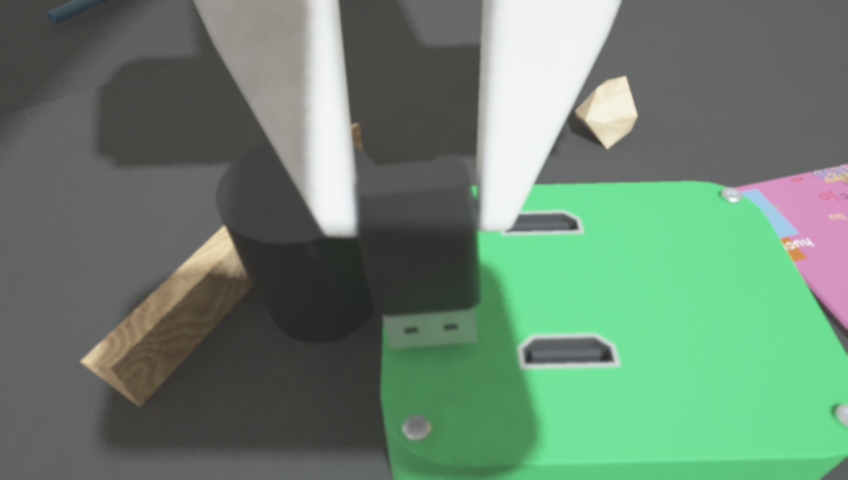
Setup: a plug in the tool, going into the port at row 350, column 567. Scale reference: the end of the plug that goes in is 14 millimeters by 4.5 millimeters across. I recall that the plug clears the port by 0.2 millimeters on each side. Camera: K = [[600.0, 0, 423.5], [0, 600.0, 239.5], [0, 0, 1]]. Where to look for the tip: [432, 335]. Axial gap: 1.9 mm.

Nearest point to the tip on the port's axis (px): [569, 344]
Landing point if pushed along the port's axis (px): [432, 342]
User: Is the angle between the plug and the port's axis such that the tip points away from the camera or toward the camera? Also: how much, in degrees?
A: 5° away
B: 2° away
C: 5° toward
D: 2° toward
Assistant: C
